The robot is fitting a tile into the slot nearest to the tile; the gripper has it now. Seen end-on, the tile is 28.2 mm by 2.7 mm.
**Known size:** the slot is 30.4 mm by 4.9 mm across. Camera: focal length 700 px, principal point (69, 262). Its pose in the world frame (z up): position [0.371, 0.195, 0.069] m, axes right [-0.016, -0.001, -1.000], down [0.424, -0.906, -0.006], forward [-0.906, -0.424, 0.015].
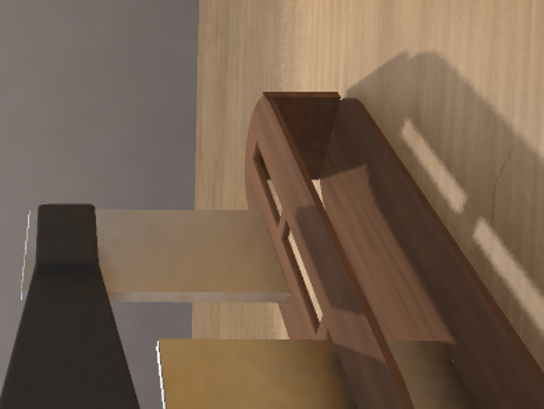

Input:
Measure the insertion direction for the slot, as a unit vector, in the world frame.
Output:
[0.00, 0.00, -1.00]
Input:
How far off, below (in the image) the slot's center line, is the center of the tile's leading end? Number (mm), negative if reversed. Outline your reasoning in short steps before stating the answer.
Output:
Tip at (274, 253), slot at (299, 272)
Gap along the axis ≈ 5.1 mm
Pushed straight in, it lands at (298, 253)
Its miss has a component of 19.3 px toward the top of the picture
Scale that way ≈ 4.74 px/mm
Offset = 19.3 / 4.74 = 4.1 mm
=> -4.1
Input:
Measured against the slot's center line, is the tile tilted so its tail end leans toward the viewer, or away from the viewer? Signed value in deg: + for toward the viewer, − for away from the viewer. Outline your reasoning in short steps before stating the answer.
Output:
If it were straight, the tile would be seen about 75° from end-on
It's seen about 75° from end-on
Its tail end leans 75 - 75 = 0°
=> 0
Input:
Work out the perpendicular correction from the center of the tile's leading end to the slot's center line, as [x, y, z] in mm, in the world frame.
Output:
[2.5, -3.3, 0.0]
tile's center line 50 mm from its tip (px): (38, 252)
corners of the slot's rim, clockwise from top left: (286, 220), (321, 314), (315, 332), (281, 238)
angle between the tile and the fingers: 91°
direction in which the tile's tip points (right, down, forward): [1.00, 0.01, -0.02]
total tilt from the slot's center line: 0°
